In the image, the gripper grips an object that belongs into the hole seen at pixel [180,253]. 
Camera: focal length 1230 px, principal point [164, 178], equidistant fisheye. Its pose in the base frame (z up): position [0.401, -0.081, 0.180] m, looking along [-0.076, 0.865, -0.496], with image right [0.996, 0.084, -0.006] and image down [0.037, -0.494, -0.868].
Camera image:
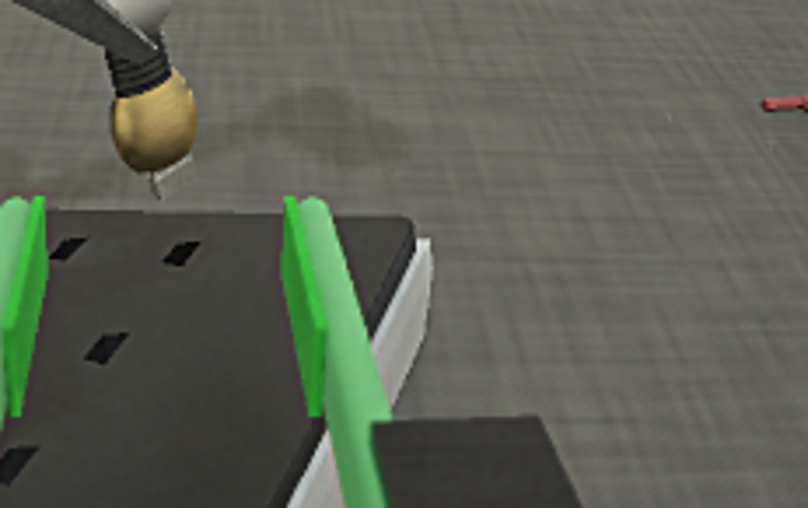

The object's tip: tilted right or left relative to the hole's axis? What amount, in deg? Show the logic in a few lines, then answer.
Tip at [172, 187]
30 mm back along its center line: [138, 60]
If it were straight, that would be at [142, 56]
The difference has a component of 5.1 px left
At about 4.94 px/mm, that's 5.1 / 4.94 = 1.0 mm
Its rear end leans asin(1.0 / 30) = 2° that way, so its tip points right
Final answer: right, 2 degrees
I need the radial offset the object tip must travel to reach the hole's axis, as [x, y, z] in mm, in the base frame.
[-4.2, 16.1, -2.1]
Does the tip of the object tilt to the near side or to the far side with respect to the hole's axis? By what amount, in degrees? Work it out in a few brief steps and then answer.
If it were straight, the object would be seen about 66° from end-on
It's seen about 61° from end-on
Its rear end leans 66 - 61 = 5° to the near side, so its tip points to the far side
Final answer: far side, 5 degrees
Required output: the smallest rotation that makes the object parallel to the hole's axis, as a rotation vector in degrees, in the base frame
[-4, 1, -1]
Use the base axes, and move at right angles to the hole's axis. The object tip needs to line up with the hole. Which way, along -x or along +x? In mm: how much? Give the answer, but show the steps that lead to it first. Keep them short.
Move right ≈ -1.4 mm, along [0.96, 0.19, 0.19]
Move to the far side ≈ 16.7 mm, along [-0.17, 0.98, -0.11]
x: -1.4 × 0.96 + 16.7 × -0.17 = -4.2 mm
Final answer: -x, 4.2 mm
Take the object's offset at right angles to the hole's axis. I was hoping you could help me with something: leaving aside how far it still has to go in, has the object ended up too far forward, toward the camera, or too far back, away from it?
forward
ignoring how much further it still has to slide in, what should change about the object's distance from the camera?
make it farther
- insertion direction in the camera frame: [0.20, 0.89, 0.41]
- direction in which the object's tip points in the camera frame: [0.23, 0.85, 0.47]
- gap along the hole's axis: 24.5 mm
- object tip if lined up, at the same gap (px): [159, 158]
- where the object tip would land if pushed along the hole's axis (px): [194, 286]
